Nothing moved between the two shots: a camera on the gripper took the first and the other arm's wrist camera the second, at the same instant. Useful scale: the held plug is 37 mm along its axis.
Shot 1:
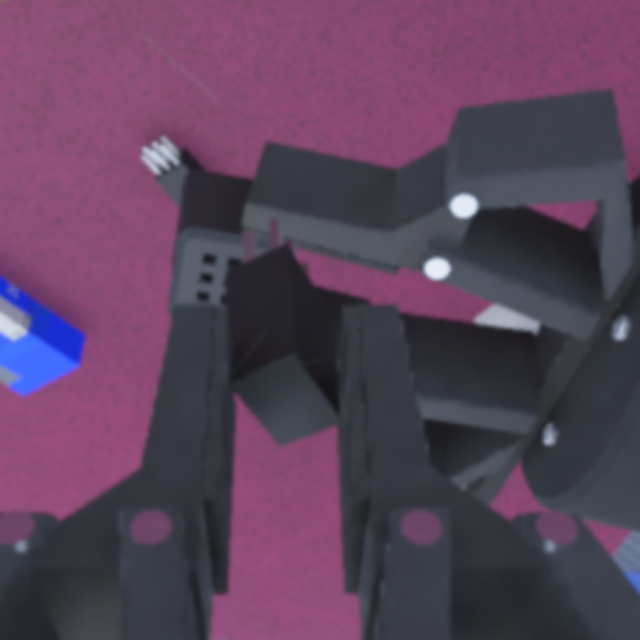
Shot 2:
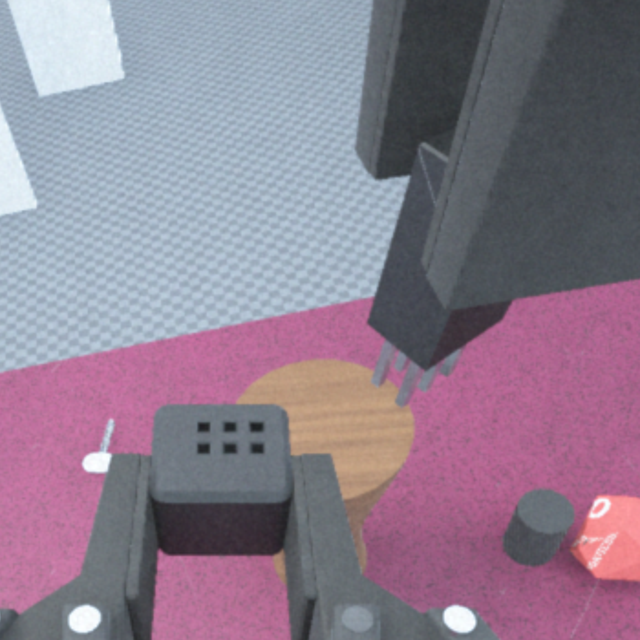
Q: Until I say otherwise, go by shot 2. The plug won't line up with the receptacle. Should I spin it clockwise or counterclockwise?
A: Spin it 39° clockwise.
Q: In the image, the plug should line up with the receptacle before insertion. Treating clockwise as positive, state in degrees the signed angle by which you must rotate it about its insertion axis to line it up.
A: +39°
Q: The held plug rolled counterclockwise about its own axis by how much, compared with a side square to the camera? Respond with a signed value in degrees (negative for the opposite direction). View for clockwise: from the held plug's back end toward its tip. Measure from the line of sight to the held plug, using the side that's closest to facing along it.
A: -27
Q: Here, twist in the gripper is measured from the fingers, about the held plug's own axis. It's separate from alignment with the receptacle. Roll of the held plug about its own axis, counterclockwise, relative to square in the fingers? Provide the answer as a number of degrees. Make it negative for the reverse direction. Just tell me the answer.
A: 27
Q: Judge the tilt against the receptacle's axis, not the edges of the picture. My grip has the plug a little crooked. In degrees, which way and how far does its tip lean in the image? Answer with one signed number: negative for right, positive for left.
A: 2°
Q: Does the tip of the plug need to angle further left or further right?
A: Further right
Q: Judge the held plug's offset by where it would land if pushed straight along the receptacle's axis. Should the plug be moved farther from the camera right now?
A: Yes
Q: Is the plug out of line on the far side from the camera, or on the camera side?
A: On the camera side, 0.9 mm.
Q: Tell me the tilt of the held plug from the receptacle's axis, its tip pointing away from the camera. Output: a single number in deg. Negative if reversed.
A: 1
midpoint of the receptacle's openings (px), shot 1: (218, 280)
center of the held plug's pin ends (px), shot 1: (276, 249)
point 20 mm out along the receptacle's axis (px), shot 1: (215, 347)
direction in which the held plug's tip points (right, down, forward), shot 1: [-0.06, -0.75, 0.66]
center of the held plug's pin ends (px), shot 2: (412, 377)
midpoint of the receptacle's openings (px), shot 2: (230, 436)
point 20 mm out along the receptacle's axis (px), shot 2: (232, 359)
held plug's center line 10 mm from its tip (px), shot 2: (432, 329)
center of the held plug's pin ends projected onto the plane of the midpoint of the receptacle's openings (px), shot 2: (382, 465)
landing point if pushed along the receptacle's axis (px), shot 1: (275, 173)
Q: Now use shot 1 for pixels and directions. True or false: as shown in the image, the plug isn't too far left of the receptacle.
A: True
